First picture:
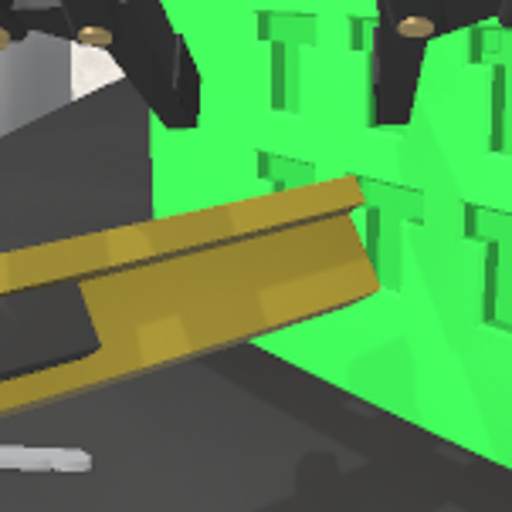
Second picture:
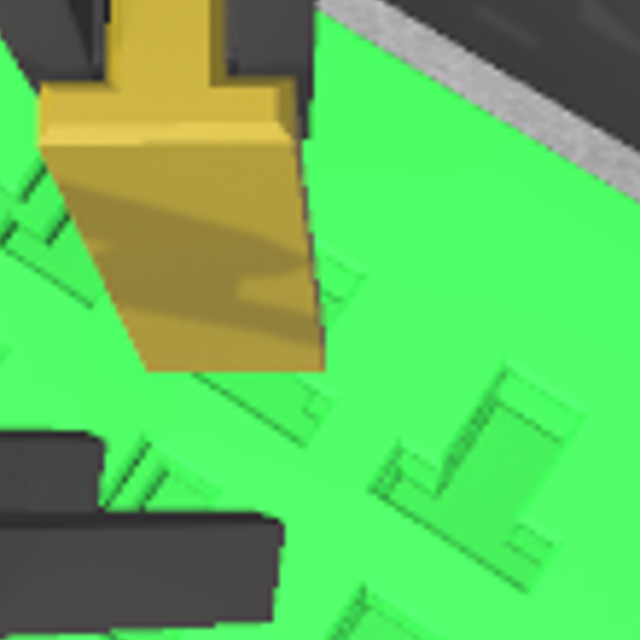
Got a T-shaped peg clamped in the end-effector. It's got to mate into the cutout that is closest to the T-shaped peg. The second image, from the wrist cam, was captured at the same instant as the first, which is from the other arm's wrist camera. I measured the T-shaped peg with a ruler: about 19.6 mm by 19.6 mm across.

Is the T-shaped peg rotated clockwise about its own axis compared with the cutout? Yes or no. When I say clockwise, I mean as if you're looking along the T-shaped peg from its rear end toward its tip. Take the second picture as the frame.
no
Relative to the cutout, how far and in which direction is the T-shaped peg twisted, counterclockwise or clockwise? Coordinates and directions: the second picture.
It's twisted 34° counterclockwise.
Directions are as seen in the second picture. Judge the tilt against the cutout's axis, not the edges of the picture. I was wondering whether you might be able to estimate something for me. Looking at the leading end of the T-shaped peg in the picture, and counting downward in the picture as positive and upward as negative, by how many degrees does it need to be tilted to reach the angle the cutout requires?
-2°
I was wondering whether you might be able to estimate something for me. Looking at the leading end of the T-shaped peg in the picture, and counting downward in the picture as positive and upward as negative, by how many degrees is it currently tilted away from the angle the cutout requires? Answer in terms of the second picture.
+2°
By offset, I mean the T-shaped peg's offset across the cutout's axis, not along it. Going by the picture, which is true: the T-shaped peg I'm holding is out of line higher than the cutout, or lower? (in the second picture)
higher
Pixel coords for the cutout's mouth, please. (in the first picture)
[380, 237]
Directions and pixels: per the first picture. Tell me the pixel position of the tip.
[349, 245]
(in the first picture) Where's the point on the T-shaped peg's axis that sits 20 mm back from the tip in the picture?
[259, 271]
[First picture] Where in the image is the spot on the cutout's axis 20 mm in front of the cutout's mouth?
[296, 257]
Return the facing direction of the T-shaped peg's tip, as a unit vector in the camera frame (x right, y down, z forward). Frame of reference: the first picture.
[0.75, -0.15, 0.65]
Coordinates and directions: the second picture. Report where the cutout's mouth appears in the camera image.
[278, 320]
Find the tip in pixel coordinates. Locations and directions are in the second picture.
[237, 289]
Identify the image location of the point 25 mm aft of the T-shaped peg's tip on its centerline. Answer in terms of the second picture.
[218, 217]
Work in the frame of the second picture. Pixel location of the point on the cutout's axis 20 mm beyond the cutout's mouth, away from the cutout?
[268, 277]
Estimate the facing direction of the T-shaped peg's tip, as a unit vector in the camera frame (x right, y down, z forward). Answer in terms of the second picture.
[0.05, 0.34, 0.94]
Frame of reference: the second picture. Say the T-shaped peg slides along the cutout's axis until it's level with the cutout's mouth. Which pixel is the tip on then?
[244, 313]
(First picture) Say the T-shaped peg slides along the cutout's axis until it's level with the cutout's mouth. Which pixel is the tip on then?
[395, 234]
